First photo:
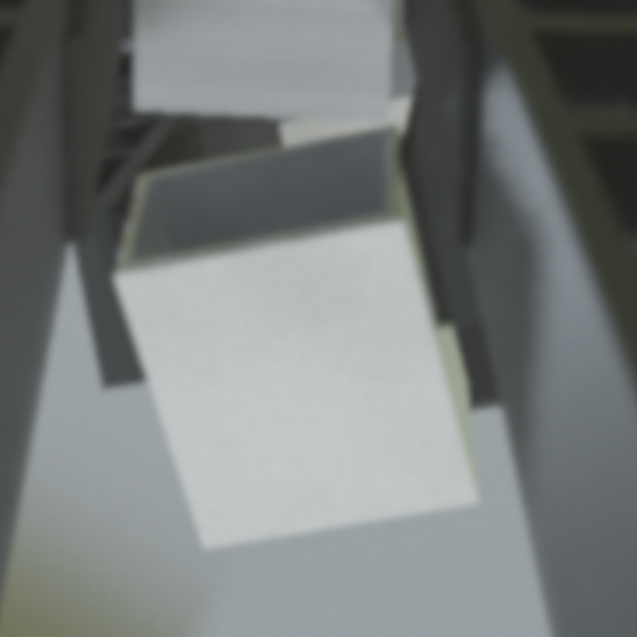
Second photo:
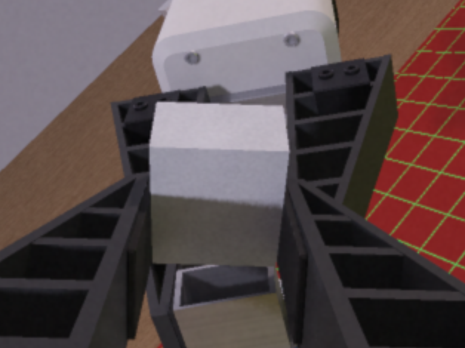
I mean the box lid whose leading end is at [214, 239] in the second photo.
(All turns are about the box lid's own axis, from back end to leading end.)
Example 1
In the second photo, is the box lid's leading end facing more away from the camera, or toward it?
away
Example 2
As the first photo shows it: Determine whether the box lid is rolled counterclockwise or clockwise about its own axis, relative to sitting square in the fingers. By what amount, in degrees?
0.0°
